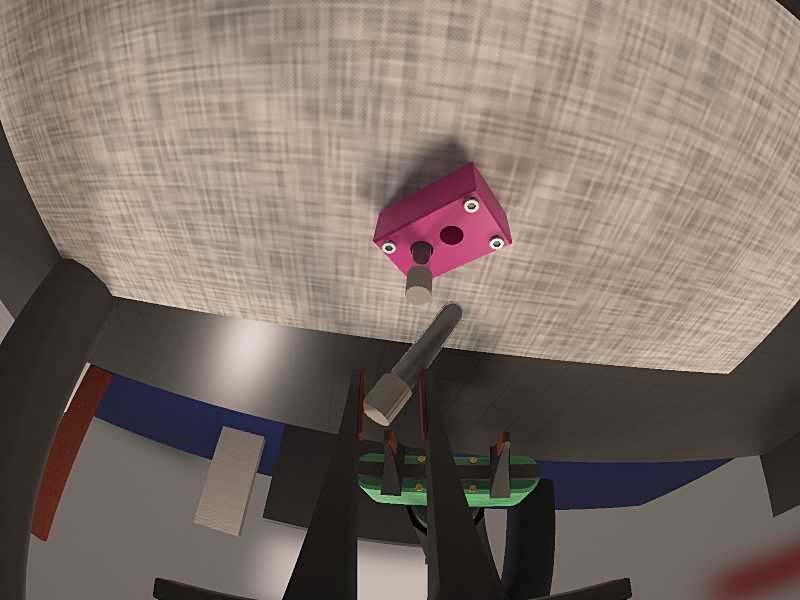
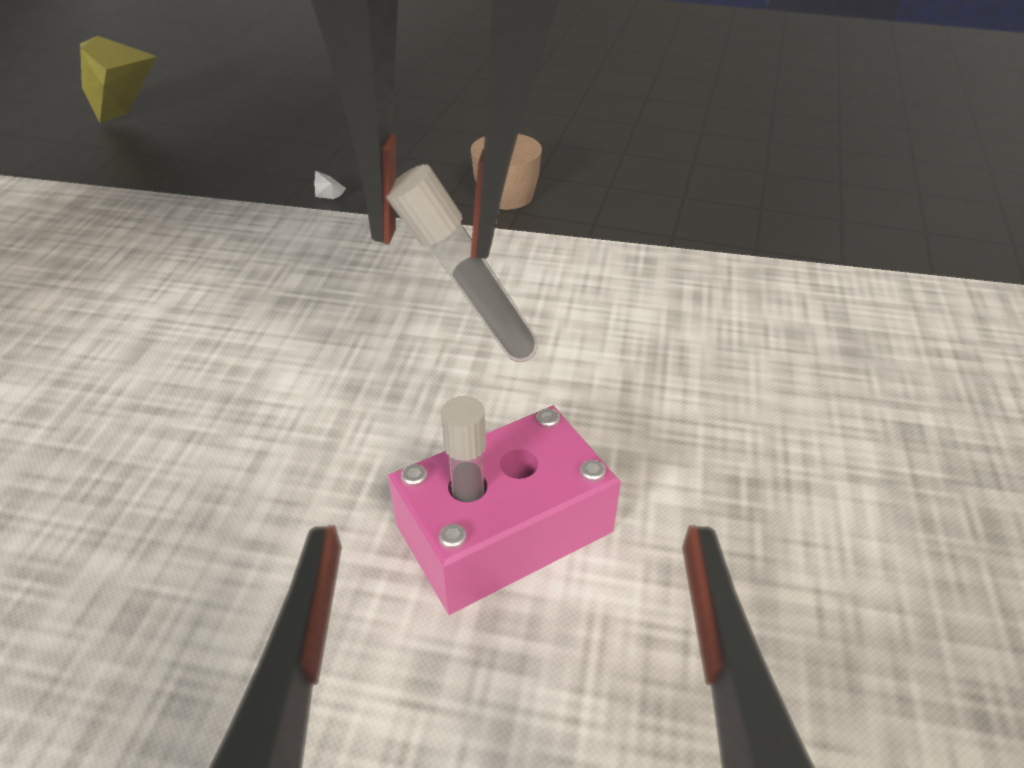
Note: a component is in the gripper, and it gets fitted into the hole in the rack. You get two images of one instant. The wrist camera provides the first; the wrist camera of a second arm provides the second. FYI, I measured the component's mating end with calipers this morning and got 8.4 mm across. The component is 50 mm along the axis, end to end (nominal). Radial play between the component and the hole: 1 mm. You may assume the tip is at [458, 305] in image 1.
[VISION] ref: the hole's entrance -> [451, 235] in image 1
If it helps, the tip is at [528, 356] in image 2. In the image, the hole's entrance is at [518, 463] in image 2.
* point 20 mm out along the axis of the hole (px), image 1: [452, 266]
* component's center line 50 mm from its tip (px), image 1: [375, 413]
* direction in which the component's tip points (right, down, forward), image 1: [0.57, -0.62, 0.54]
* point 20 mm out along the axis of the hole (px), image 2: [519, 411]
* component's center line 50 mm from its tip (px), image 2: [408, 183]
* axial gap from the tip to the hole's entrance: 40 mm
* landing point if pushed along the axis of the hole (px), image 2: [526, 467]
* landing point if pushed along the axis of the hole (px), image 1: [456, 237]
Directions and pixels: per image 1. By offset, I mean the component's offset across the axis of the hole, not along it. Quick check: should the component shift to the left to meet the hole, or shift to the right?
It should shift to the left.
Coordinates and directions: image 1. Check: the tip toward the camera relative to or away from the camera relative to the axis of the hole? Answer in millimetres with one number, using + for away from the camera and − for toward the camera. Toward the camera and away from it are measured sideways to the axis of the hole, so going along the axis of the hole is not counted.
+1
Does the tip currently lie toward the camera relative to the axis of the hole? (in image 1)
no
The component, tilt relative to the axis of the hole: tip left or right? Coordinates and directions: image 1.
right
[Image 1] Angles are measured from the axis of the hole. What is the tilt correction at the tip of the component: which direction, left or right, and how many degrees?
Left, 29°
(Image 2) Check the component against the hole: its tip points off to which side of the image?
Right
